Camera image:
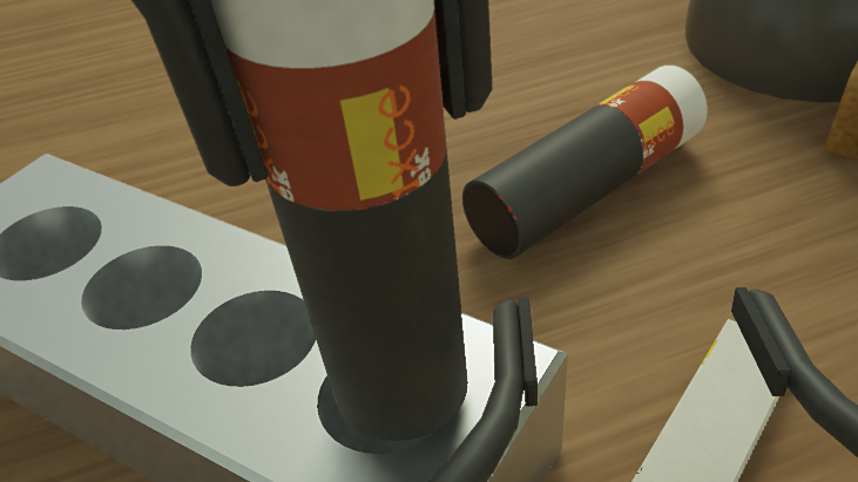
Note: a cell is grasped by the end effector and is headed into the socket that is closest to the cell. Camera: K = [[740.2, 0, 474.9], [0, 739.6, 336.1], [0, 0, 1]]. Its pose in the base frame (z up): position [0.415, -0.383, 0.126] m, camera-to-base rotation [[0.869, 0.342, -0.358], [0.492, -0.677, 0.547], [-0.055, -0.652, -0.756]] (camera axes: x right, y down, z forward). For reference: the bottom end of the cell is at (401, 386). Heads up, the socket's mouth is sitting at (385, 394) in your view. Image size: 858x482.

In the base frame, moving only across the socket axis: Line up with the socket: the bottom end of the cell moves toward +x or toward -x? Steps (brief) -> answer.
Move to the right ≈ -2.8 mm, along [0.72, 0.70, 0.00]
Move away from the viewer ≈ 0.9 mm, along [-0.70, 0.72, 0.00]
x: -2.8 × 0.72 + 0.9 × -0.7 = -2.6 mm
Answer: -x

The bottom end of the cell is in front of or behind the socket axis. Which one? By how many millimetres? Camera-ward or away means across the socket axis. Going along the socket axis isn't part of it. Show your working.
Leading end at (401, 386), socket at (385, 394)
Gap along the axis ≈ 2.2 mm
Pushed straight in, it lands at (403, 395)
Its miss has a component of 4.5 px toward the viewer
Scale that way ≈ 4.95 px/mm
Offset = 4.5 / 4.95 = 0.9 mm
Answer: In front, 0.9 mm

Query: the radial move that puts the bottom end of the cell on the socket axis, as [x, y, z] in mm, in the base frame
[-2.6, -1.3, 0.0]

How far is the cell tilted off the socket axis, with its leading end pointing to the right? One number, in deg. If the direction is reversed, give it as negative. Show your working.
Leading end at (401, 386)
50 mm back along its center line: (345, 101)
If it were straight, that would be at (341, 106)
The difference has a component of 5.0 px to the right
At about 9.37 px/mm, that's 5.0 / 9.37 = 0.5 mm
Its upper end leans asin(0.5 / 50) = 1° that way, so its leading end points to the left
Answer: -1

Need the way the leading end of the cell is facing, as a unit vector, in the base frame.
[0.00, -0.02, -1.00]

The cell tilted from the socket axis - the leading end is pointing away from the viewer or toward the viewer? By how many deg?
Toward, 1 degree

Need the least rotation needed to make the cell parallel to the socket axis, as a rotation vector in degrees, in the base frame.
[1, 0, 0]

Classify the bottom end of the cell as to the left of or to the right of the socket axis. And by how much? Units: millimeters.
Right, 2.8 mm

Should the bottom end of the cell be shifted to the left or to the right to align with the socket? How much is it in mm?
Left, 2.8 mm
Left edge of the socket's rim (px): (317, 410)
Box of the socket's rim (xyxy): [317, 342, 454, 453]
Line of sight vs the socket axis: 38 degrees
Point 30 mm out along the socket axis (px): (352, 258)
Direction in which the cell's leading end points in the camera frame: [0.05, 0.66, 0.75]
